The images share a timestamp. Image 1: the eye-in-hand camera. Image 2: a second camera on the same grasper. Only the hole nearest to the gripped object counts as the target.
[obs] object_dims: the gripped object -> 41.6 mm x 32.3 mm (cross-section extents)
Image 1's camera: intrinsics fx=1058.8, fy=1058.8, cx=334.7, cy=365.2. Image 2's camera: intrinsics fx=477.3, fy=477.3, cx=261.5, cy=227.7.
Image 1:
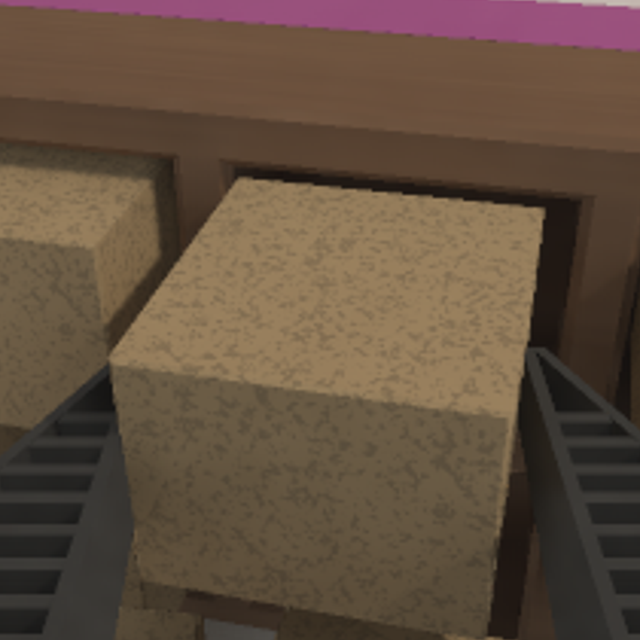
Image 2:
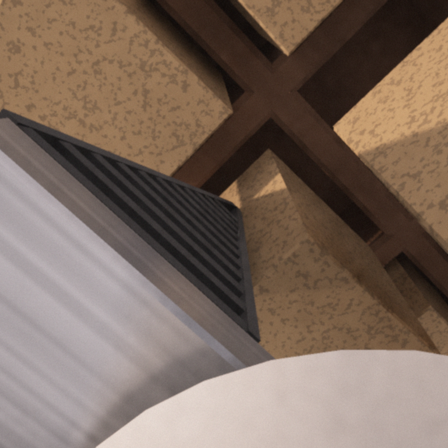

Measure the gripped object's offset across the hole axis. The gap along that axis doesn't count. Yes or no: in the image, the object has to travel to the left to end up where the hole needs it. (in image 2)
No
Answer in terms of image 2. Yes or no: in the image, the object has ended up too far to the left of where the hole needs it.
Yes
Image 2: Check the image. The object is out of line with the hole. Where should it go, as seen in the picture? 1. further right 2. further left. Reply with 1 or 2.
1
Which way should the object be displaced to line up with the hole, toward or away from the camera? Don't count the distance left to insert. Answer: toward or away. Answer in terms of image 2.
toward
